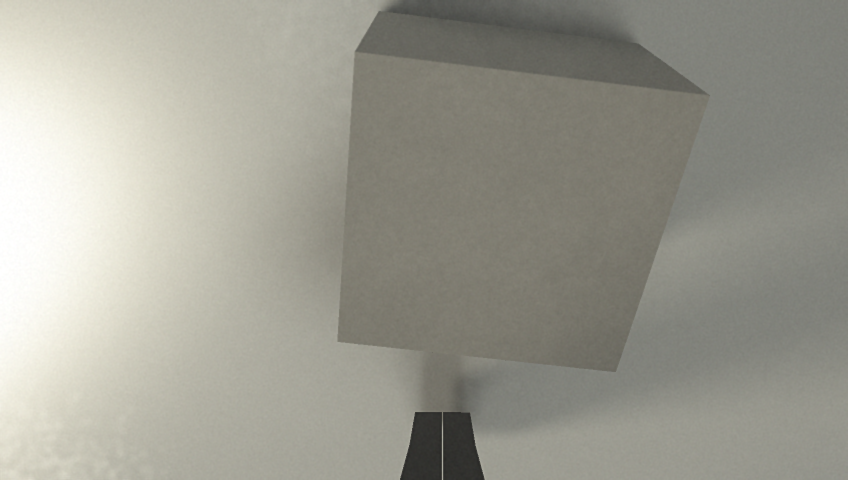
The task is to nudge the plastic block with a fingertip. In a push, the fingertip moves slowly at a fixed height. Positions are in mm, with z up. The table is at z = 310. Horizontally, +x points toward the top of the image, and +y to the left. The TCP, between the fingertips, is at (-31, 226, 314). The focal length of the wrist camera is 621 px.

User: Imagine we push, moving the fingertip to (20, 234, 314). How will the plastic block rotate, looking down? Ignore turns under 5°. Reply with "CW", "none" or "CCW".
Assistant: CW

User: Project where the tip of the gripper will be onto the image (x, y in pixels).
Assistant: (394, 203)

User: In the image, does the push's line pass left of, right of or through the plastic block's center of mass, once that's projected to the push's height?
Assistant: Left of it
